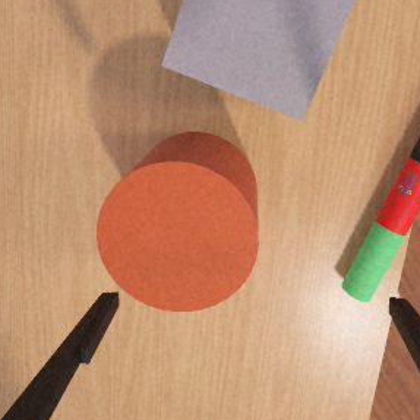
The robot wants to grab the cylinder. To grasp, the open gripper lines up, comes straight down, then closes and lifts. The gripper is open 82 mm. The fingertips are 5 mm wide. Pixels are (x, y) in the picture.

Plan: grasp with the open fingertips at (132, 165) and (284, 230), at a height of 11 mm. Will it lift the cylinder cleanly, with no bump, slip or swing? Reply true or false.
true
